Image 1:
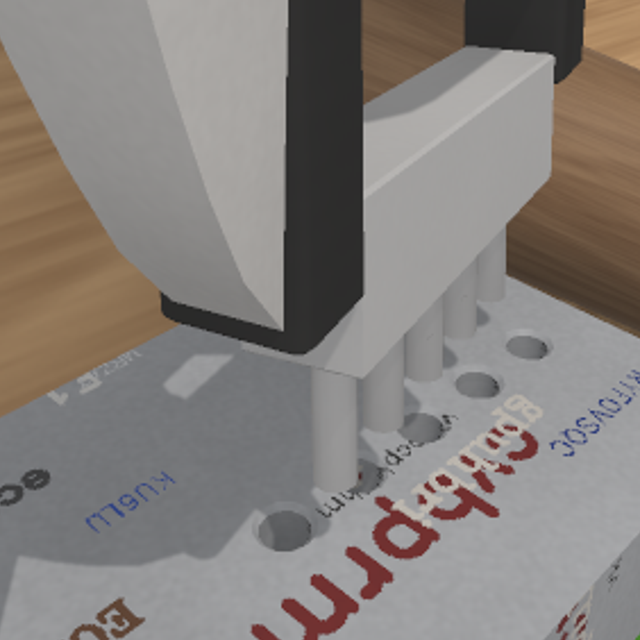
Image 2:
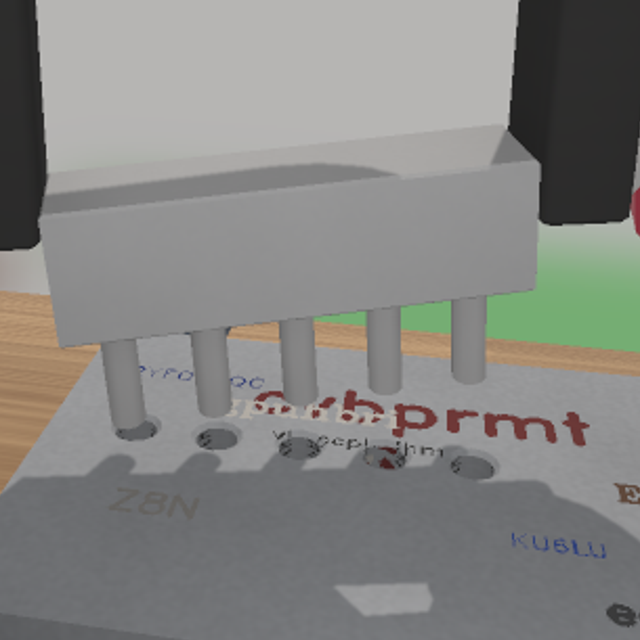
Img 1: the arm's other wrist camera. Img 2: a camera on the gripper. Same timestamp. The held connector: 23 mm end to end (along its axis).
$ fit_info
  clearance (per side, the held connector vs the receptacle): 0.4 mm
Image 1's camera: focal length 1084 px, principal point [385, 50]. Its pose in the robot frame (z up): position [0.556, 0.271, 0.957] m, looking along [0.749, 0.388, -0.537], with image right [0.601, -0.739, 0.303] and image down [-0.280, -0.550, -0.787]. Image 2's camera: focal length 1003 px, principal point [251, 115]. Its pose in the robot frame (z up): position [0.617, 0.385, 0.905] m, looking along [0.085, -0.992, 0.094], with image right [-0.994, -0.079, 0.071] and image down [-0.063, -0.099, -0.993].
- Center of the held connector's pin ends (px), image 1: [424, 372]
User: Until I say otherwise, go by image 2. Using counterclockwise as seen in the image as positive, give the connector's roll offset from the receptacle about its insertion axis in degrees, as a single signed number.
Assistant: 16
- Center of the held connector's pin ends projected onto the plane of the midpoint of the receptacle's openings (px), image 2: [299, 444]
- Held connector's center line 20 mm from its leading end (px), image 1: [425, 145]
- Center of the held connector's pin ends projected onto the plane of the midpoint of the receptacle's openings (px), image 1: [420, 423]
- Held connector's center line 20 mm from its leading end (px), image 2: [288, 203]
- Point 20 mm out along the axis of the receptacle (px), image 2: [304, 247]
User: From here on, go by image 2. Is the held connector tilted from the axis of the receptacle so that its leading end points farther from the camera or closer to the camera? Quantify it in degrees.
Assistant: Farther, 6°
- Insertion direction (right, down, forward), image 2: [-0.01, 0.97, 0.25]
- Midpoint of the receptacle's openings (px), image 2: [299, 444]
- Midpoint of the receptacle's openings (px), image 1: [421, 423]
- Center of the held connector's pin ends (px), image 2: [300, 396]
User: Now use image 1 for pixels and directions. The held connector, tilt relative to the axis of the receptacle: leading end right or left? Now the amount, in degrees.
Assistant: Right, 3°
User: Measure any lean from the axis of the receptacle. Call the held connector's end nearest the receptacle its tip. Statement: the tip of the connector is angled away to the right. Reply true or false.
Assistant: true
